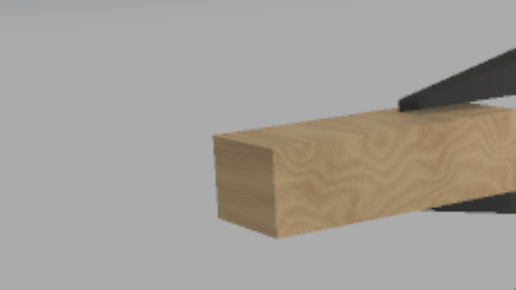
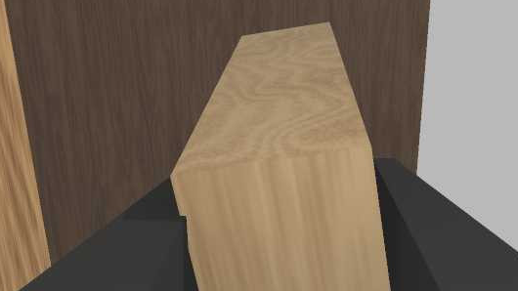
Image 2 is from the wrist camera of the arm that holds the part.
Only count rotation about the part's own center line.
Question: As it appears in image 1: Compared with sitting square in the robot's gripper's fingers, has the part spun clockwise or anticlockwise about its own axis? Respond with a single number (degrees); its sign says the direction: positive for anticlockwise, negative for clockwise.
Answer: -9
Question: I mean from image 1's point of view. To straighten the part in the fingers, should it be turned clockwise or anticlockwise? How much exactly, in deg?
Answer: anticlockwise, 9°
